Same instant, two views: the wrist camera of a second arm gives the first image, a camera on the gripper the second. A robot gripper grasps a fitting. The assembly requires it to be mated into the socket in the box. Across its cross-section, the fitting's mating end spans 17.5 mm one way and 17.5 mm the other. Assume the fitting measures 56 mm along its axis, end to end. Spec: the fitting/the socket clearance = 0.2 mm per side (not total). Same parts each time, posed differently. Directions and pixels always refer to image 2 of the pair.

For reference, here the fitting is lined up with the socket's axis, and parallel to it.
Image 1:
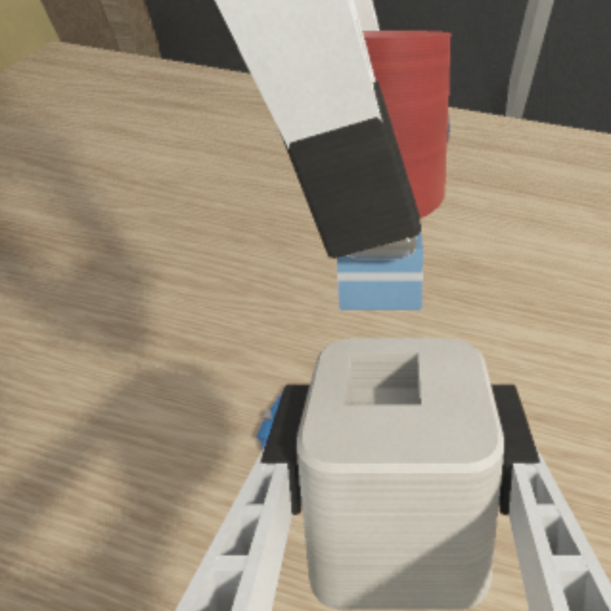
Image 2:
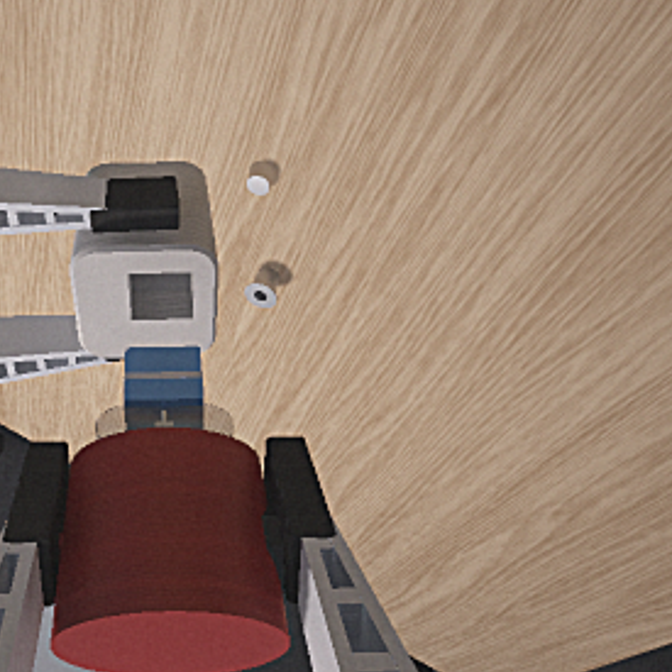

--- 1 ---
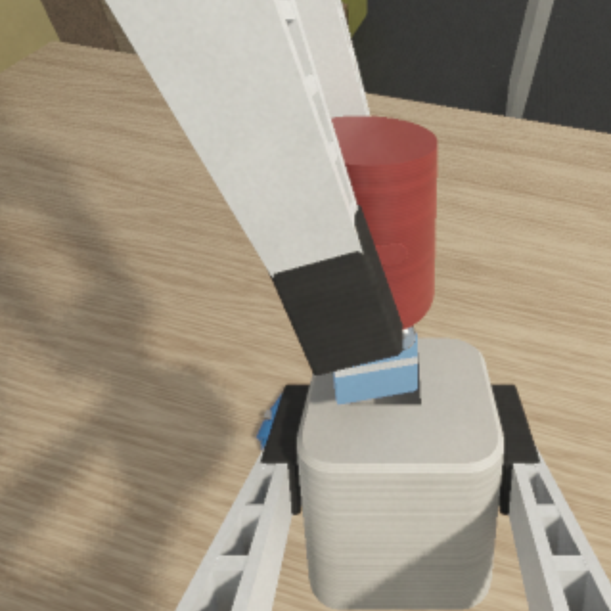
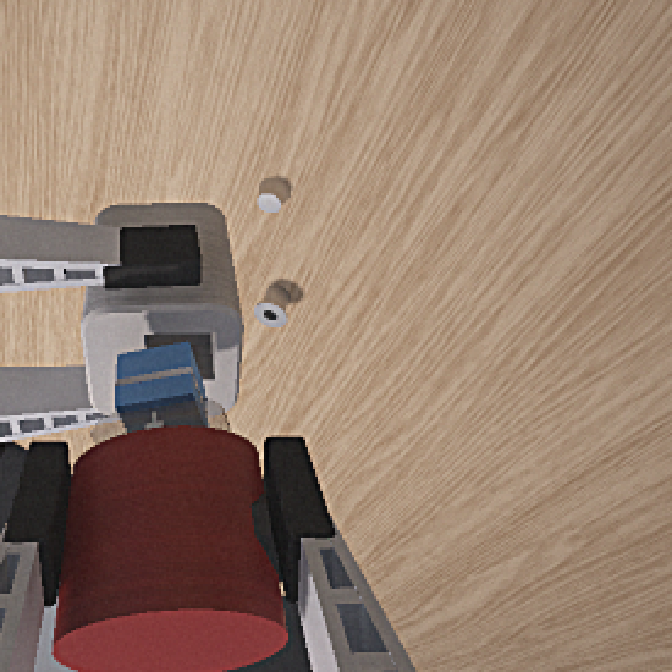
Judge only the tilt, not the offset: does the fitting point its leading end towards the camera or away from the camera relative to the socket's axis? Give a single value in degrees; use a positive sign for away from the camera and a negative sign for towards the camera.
0

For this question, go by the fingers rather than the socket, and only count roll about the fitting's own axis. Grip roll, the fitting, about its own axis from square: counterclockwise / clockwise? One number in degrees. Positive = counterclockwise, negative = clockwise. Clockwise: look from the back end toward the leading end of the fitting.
13
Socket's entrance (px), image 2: (180,357)
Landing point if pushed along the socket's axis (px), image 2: (161,350)

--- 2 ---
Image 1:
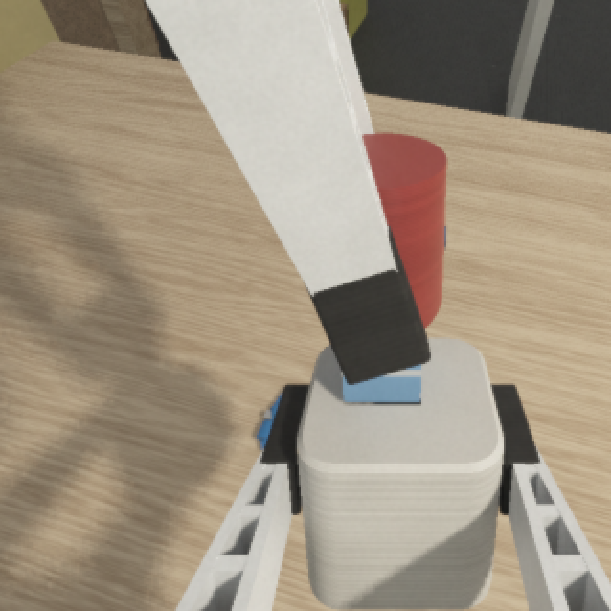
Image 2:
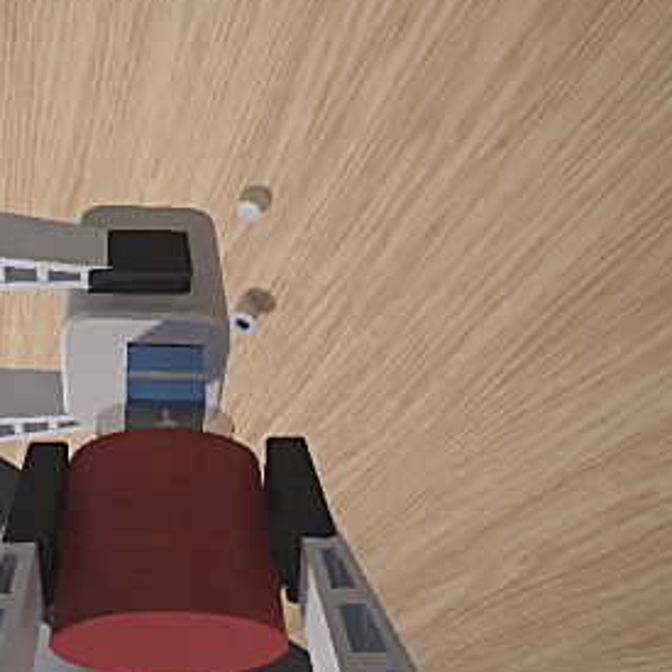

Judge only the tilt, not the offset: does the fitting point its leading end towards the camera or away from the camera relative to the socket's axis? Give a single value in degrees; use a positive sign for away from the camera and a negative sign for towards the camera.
0

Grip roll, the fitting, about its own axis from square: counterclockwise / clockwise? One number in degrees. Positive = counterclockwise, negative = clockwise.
-4
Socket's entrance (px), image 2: (163,368)
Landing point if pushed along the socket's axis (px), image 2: (162,368)
